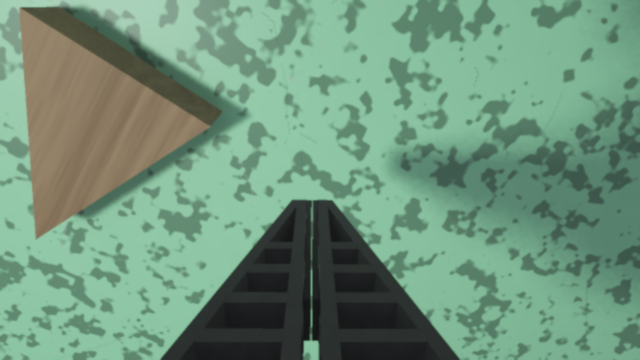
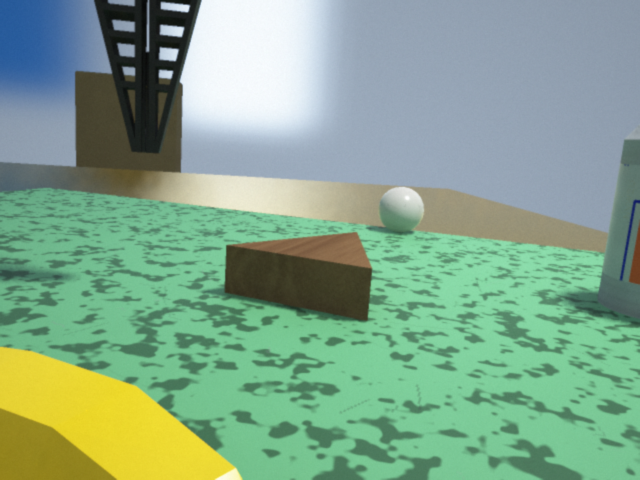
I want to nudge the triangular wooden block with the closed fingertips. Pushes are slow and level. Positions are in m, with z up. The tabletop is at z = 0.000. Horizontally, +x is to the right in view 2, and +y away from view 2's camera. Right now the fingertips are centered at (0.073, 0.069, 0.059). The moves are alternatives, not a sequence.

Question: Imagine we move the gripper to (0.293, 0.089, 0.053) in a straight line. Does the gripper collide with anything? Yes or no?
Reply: Yes

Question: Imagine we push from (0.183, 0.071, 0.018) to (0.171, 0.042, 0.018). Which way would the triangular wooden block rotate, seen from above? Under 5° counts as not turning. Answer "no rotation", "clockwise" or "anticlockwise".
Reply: clockwise

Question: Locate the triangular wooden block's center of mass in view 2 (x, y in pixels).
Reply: (318, 269)

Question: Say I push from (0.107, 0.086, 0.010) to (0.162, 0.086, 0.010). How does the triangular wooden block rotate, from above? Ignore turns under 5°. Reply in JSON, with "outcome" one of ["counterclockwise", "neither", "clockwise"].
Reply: {"outcome": "clockwise"}

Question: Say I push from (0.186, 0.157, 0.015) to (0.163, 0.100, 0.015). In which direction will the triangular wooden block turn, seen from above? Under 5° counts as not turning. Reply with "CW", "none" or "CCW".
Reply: none

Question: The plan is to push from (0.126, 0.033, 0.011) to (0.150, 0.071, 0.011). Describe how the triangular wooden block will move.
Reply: It slides along with almost no turn.

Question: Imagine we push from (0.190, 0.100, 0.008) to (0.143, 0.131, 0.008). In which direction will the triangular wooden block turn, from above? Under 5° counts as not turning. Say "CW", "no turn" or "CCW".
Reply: CCW

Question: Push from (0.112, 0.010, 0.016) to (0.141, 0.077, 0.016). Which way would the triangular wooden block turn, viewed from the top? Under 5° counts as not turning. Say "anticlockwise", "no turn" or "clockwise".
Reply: clockwise

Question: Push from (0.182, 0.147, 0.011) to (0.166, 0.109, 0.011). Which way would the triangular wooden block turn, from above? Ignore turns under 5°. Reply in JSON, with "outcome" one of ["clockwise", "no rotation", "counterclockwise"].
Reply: {"outcome": "no rotation"}

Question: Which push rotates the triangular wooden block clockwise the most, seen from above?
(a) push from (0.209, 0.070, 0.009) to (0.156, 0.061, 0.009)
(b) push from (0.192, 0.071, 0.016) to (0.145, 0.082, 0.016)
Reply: (a)
